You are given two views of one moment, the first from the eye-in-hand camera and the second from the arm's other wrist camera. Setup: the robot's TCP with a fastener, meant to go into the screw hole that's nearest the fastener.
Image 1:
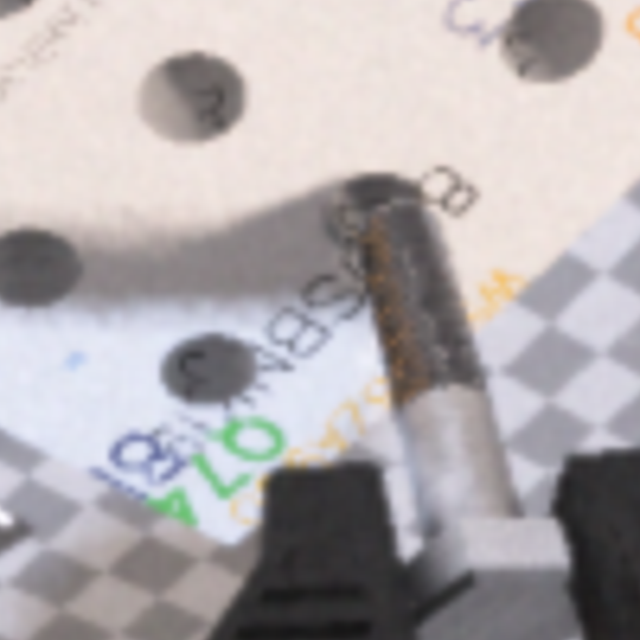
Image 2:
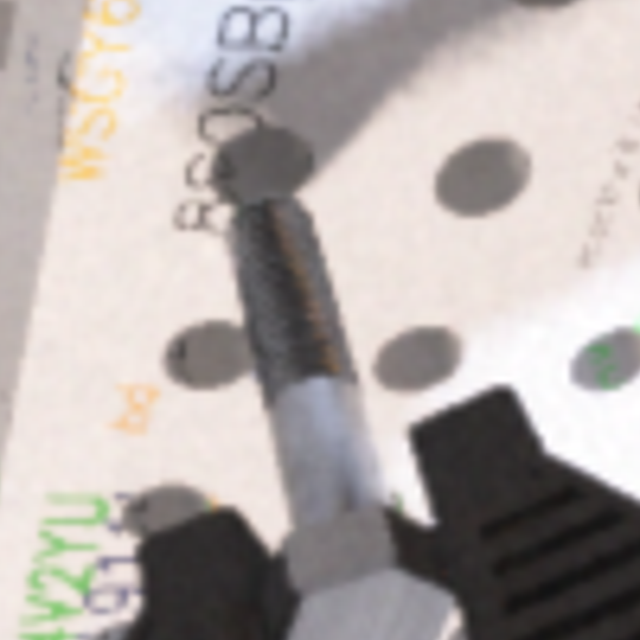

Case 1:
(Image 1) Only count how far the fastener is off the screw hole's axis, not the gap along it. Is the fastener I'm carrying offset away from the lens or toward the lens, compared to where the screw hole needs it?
It's offset toward the lens.
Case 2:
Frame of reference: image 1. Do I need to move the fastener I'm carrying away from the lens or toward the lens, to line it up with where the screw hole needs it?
I need to move it away from the lens.
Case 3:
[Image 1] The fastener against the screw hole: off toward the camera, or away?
toward the camera
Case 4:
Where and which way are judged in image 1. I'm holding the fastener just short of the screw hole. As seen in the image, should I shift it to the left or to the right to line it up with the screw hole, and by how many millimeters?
To the left, 1.6 mm
